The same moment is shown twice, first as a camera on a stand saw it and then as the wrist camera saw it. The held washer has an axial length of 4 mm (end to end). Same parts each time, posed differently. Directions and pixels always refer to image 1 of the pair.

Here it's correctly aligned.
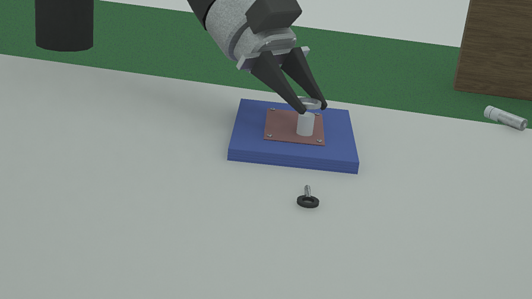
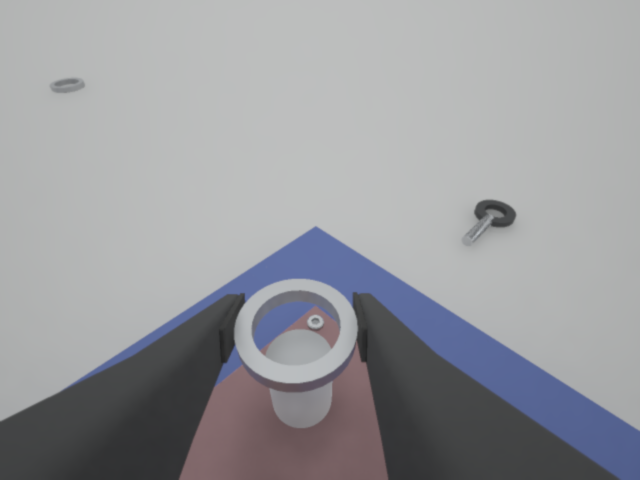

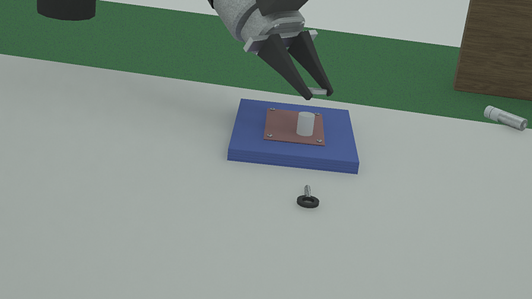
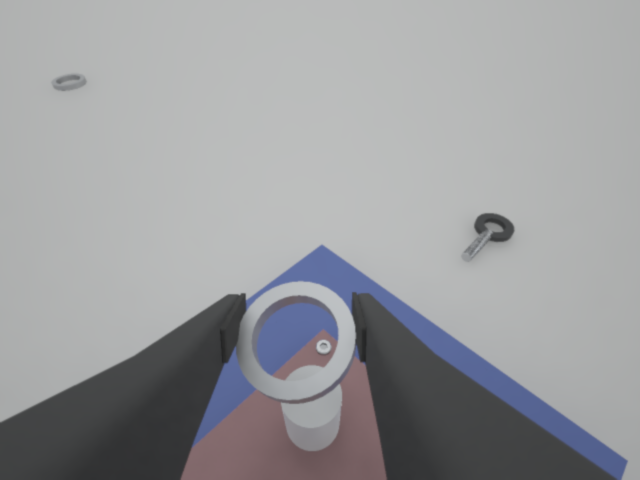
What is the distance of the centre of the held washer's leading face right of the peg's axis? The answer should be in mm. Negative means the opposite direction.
3.6
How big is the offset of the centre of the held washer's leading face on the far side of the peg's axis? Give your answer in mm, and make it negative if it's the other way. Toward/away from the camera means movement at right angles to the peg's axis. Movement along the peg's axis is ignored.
0.0

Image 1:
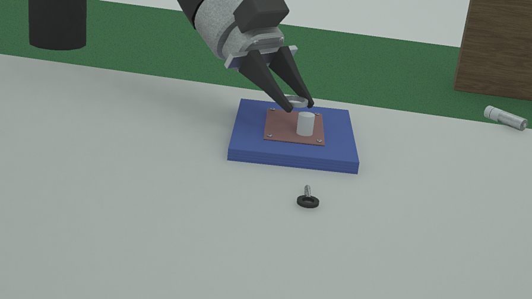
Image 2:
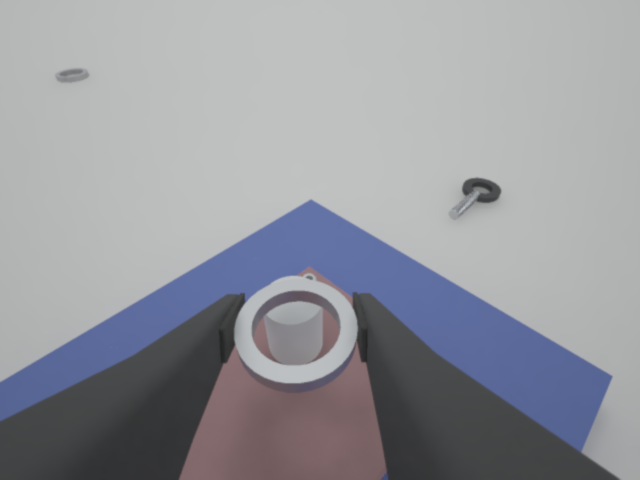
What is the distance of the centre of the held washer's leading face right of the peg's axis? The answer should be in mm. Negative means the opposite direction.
-12.5
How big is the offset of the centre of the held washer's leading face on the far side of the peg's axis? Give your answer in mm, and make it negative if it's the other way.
8.6
